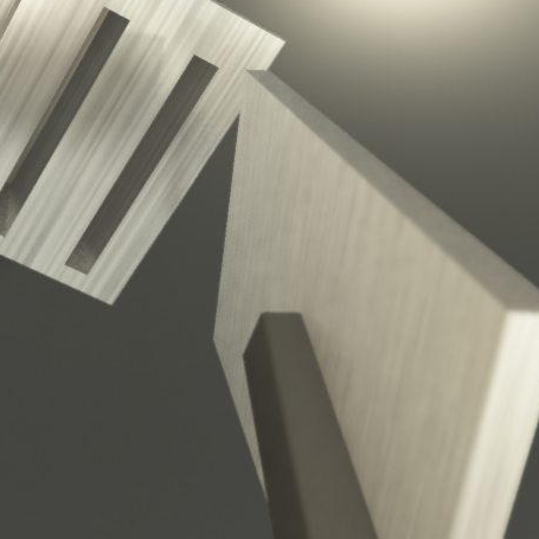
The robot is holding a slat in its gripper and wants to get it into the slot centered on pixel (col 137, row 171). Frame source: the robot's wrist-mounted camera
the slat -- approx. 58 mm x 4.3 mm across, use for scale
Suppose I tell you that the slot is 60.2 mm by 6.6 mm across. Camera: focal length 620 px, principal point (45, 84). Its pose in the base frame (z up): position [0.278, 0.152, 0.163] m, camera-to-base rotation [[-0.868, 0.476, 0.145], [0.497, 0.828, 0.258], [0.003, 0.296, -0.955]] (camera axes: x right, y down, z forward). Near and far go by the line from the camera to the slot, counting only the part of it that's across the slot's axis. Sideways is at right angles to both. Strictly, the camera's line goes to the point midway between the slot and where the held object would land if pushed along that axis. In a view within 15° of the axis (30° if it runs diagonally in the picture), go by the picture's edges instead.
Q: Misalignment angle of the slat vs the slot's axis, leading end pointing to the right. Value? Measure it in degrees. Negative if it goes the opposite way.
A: 2
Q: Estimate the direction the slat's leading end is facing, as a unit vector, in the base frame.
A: [-0.02, 0.04, -1.00]
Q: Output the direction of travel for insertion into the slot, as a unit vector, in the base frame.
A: [0.00, 0.00, -1.00]
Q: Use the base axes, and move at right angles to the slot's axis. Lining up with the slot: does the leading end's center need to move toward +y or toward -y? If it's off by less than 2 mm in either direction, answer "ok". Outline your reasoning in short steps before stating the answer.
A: Move to the right ≈ -15.6 mm, along [-1.00, 0.06, 0.00]
Move away from the viewer ≈ -5.0 mm, along [0.06, 1.00, 0.00]
y: -15.6 × 0.06 + -5.0 × 1.0 = -5.9 mm
=> -y
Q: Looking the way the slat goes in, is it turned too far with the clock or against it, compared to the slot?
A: Against it
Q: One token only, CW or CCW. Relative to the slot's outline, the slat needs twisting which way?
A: CW
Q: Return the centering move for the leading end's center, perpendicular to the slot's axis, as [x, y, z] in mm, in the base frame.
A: [15.2, -6.0, 0.0]
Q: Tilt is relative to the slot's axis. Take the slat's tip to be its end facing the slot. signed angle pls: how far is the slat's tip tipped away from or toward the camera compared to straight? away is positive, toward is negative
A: +2°
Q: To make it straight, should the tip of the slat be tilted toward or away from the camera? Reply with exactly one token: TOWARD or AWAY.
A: TOWARD
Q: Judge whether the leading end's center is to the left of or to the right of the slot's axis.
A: right
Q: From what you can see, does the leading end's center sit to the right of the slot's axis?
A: yes
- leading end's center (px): (239, 213)
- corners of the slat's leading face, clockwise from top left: (244, 69), (268, 70), (233, 339), (213, 338)
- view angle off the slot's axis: 27°
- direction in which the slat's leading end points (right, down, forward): [0.04, -0.27, 0.96]
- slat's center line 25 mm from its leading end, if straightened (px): (287, 292)
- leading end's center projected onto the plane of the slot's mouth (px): (207, 161)
